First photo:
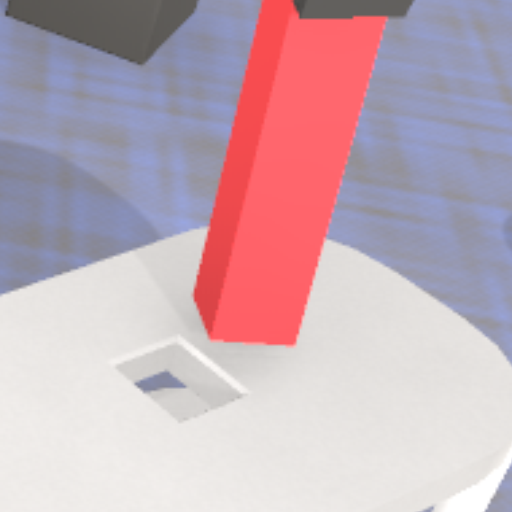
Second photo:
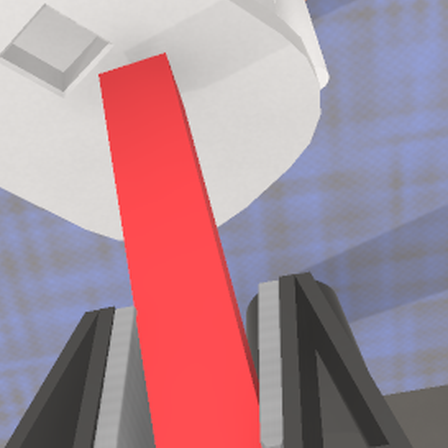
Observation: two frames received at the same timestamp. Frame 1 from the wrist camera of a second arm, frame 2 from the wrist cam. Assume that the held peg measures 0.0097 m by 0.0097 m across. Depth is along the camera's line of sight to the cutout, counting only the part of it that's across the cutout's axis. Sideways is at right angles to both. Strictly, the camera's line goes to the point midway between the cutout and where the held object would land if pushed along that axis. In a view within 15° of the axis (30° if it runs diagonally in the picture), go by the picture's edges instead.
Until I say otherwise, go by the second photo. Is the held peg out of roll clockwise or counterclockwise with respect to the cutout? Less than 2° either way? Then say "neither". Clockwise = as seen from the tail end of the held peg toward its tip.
clockwise
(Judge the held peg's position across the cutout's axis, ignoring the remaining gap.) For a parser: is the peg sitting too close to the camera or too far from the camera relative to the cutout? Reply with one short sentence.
It is too far from the camera.
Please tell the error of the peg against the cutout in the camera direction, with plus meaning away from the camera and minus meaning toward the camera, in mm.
+5.7 mm
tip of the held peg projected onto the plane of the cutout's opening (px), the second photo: (141, 82)
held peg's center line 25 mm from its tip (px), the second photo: (166, 204)
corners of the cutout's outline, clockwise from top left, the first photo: (113, 362), (178, 338), (245, 391), (179, 418)
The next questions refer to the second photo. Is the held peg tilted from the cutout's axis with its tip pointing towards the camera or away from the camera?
away
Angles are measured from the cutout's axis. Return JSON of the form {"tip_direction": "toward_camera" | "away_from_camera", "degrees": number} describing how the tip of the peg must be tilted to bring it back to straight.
{"tip_direction": "toward_camera", "degrees": 5}
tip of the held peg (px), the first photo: (242, 320)
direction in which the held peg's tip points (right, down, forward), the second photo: [-0.19, -0.48, 0.86]
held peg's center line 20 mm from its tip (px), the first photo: (279, 176)
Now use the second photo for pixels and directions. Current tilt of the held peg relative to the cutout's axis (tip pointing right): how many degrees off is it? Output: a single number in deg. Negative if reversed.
-4
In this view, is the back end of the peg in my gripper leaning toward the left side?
No
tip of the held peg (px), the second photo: (142, 90)
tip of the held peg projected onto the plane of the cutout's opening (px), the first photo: (237, 332)
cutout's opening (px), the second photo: (54, 52)
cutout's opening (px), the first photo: (179, 377)
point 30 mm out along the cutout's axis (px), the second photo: (50, 208)
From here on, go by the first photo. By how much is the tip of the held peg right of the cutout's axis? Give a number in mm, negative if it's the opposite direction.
+4.3
